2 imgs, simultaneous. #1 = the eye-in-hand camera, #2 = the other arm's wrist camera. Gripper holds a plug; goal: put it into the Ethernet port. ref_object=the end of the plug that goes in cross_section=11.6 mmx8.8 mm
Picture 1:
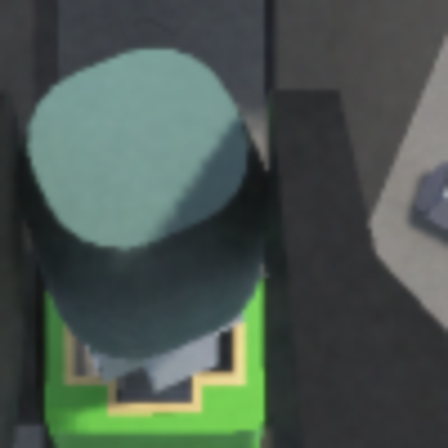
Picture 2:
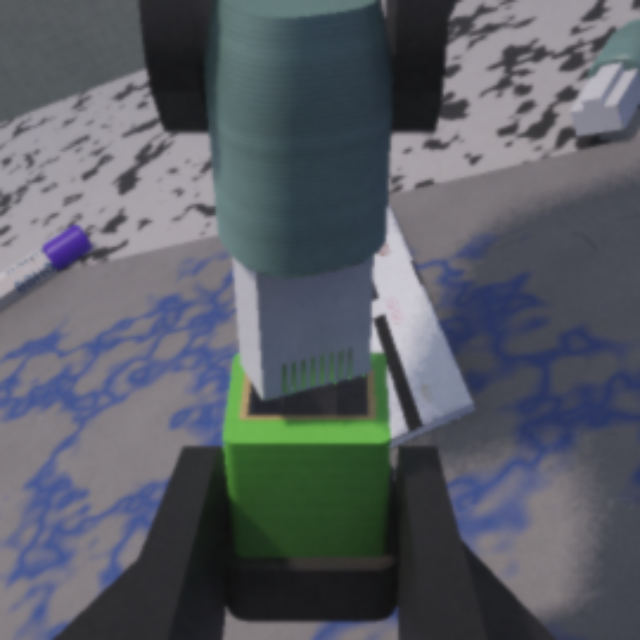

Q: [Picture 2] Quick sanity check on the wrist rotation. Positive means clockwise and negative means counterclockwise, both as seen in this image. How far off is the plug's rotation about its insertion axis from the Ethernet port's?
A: -24°
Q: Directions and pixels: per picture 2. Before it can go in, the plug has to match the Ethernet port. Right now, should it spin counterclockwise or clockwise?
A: clockwise
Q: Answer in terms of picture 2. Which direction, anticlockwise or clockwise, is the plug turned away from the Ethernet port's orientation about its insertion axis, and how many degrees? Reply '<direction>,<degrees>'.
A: anticlockwise,24
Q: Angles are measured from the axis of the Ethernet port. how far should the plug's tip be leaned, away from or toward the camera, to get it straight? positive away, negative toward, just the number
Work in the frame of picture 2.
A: -2°
